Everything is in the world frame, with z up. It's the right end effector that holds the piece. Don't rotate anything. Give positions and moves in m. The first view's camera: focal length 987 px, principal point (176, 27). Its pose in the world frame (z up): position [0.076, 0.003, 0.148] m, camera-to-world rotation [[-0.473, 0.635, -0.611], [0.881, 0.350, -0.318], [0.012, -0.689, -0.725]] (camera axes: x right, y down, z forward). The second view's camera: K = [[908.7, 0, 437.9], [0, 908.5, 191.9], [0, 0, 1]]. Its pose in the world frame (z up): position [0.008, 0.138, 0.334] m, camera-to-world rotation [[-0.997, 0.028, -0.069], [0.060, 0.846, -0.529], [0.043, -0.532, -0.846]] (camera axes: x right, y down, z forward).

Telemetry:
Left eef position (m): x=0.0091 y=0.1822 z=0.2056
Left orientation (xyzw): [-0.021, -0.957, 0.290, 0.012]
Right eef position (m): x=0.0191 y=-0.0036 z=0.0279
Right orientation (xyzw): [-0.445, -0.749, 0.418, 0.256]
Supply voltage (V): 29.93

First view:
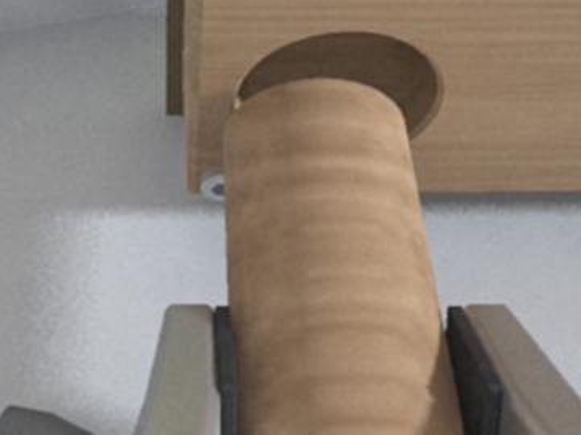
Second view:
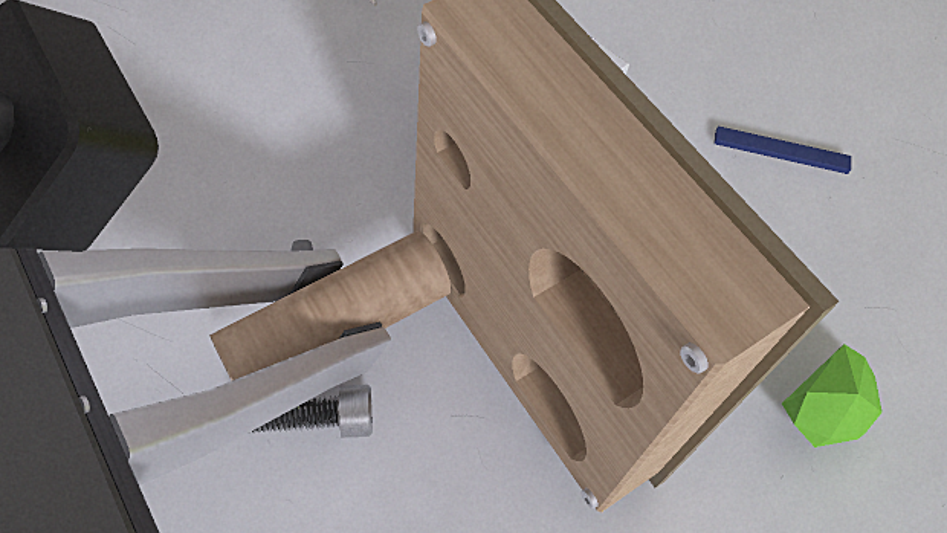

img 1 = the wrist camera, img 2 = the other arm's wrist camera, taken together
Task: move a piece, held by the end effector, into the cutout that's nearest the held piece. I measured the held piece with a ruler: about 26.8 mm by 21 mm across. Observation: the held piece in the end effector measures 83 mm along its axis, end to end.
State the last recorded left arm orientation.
[-0.021, -0.957, 0.290, 0.012]
